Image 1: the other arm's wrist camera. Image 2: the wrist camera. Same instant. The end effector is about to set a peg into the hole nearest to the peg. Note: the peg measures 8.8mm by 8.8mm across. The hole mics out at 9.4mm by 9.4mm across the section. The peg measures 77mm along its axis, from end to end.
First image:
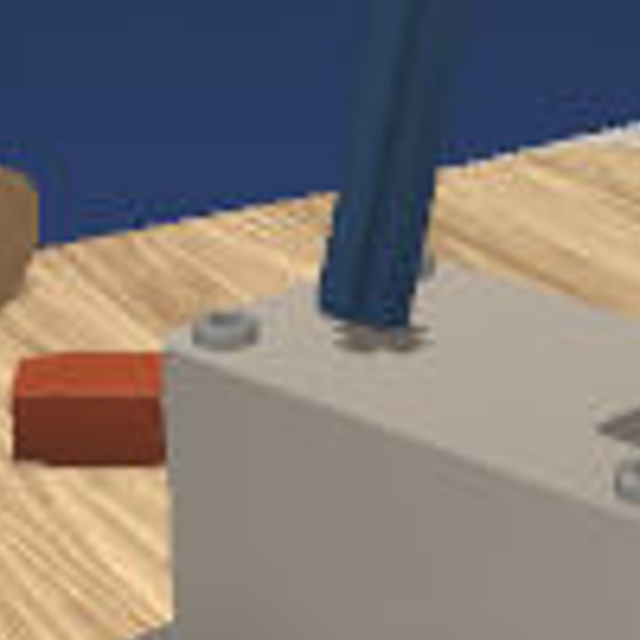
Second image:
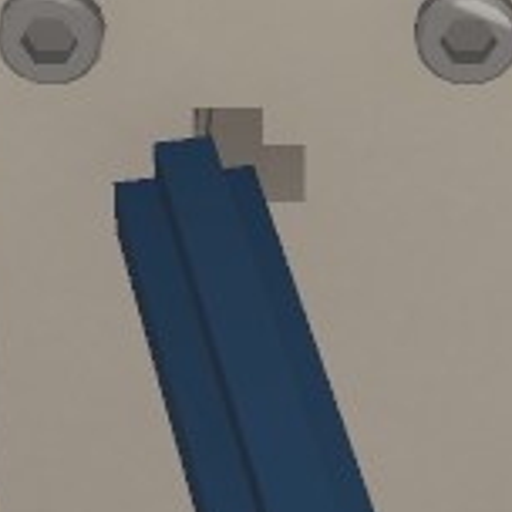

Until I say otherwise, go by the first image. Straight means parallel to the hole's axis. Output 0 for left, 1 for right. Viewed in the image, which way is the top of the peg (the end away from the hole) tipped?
1
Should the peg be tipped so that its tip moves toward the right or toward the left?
Its tip should move toward the right.
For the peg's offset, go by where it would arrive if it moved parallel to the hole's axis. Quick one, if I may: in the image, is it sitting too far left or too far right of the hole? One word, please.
left
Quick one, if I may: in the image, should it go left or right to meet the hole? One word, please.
right
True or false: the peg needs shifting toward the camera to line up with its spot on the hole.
False
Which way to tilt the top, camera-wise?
Toward the camera.
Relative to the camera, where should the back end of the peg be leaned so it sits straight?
Toward the camera
